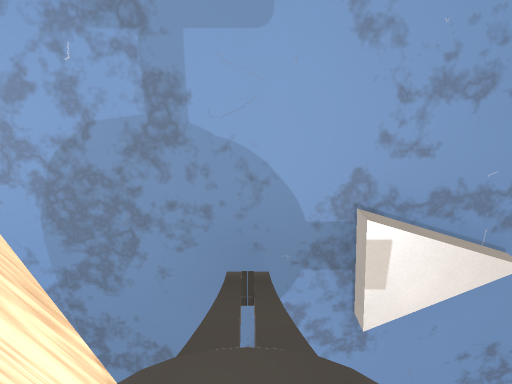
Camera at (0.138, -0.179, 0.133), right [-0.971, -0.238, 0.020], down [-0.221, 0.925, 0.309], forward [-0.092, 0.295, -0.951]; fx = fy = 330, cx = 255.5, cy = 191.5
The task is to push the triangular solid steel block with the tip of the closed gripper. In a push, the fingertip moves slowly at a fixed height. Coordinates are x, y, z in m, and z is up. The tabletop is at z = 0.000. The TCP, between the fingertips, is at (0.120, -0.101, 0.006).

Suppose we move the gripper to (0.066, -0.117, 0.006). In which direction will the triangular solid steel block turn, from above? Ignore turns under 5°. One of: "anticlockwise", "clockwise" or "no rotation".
no rotation

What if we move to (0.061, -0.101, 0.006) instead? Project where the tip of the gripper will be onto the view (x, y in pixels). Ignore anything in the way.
(375, 300)

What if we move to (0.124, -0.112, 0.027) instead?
(245, 277)
